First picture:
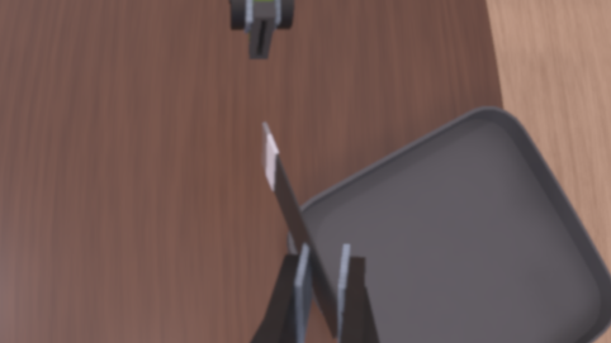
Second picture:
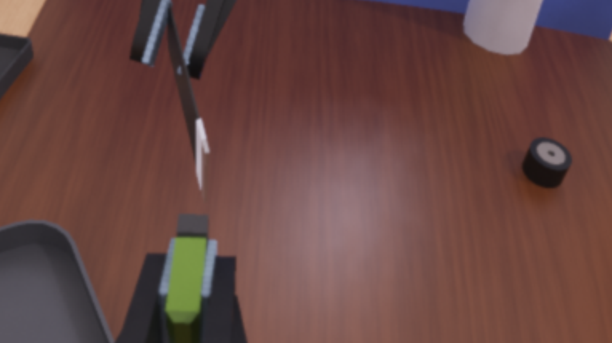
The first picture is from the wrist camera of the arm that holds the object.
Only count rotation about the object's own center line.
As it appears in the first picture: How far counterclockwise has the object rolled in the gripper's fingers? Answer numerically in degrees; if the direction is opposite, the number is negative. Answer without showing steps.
-10.3

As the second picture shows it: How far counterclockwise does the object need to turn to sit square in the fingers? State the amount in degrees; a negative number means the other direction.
-10.3

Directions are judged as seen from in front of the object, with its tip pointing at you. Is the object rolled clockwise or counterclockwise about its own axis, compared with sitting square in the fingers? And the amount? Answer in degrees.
counterclockwise, 10.3°

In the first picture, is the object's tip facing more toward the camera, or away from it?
away

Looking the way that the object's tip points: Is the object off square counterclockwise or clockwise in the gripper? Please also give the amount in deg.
clockwise, 10.3°
